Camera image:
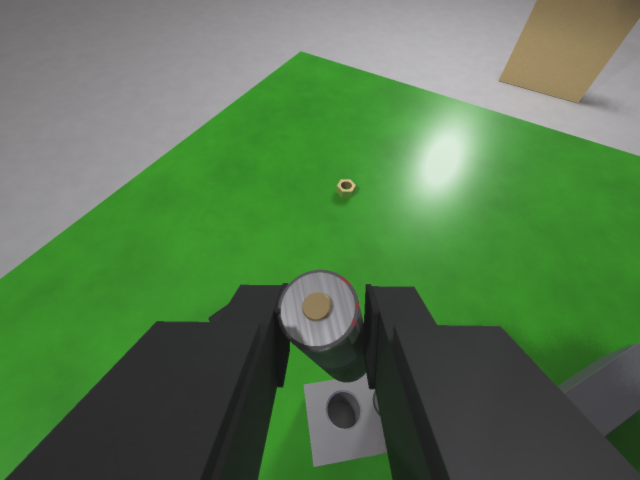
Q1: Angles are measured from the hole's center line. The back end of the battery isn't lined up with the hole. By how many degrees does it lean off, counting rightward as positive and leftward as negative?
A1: -11°

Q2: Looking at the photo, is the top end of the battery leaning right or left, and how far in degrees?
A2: Left, 11°

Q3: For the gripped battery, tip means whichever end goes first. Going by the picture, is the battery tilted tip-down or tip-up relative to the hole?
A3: tip-up

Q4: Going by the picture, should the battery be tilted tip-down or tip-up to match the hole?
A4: tip-down

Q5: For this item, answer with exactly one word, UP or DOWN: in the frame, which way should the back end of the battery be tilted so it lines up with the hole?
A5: UP

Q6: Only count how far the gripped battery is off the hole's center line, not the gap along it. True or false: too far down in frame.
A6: False

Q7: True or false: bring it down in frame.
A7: True

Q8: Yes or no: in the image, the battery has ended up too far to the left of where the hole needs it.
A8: Yes
